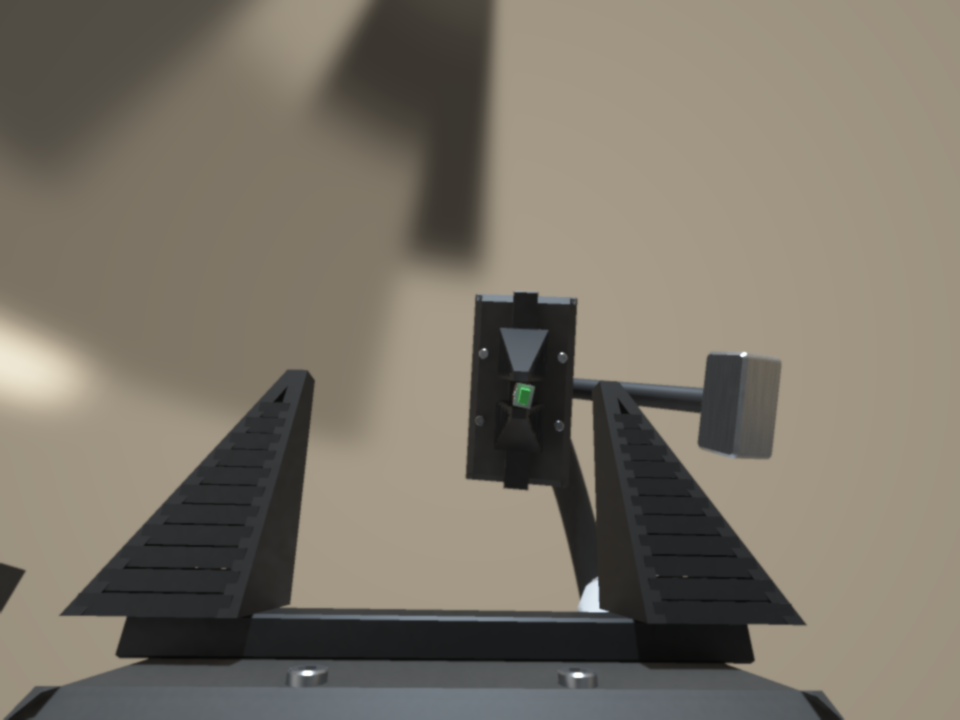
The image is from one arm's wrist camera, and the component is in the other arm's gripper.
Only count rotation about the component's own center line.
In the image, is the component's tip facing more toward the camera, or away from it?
Toward

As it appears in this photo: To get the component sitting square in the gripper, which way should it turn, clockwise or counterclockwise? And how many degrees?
Counterclockwise, 9°
